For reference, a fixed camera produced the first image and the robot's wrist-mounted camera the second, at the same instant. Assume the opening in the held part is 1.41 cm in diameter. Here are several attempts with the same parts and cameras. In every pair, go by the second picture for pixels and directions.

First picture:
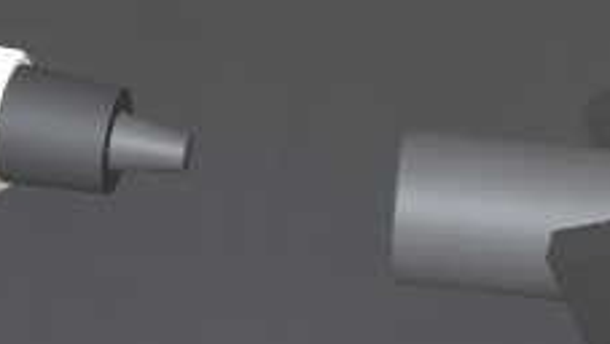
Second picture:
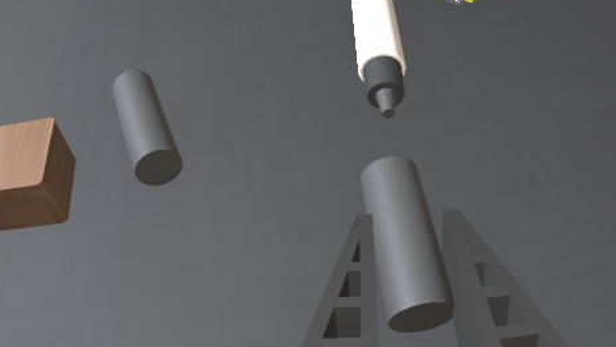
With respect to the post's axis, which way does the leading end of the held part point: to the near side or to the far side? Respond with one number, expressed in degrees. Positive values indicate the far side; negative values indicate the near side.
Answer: 0.9

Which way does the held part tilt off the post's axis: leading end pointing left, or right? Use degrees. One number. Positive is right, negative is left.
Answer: -4.6

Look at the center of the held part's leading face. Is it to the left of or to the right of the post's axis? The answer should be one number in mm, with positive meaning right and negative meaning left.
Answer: -2.3
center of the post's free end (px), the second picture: (388, 113)
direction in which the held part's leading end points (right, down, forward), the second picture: [-0.13, -0.59, 0.80]

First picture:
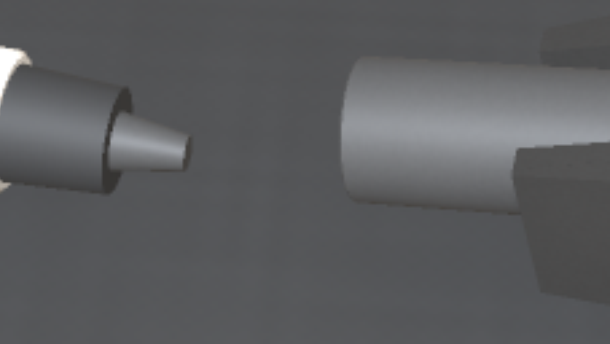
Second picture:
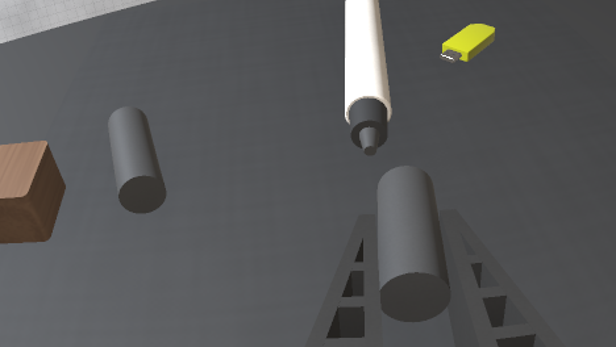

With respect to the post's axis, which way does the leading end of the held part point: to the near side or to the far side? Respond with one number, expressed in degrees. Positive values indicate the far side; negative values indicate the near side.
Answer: 9.4

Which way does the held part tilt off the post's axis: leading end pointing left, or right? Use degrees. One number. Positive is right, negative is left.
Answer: 1.4

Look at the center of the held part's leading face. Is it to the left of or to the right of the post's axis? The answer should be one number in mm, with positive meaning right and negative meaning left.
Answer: 9.7
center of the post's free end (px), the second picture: (370, 151)
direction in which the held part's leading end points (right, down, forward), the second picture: [0.04, -0.32, 0.95]

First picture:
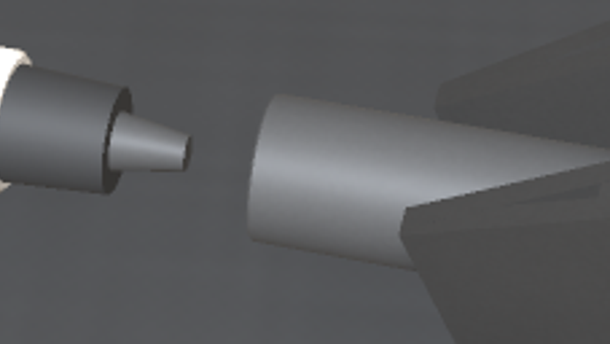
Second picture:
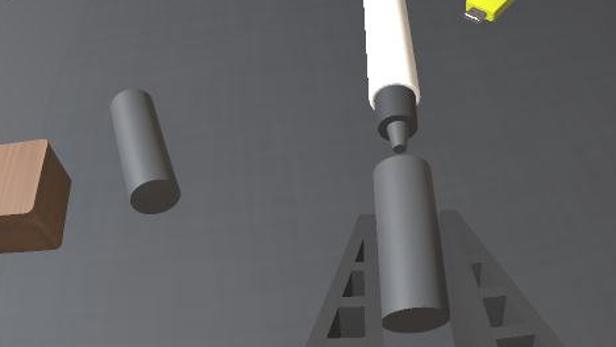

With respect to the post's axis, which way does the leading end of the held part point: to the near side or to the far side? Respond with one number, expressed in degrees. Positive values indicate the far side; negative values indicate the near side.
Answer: 0.0

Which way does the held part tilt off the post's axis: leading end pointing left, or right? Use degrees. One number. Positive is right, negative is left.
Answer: 0.0

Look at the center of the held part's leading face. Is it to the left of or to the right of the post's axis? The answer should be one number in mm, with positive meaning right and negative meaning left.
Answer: 0.0
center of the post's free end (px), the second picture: (399, 149)
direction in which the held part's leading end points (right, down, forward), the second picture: [-0.01, -0.63, 0.78]
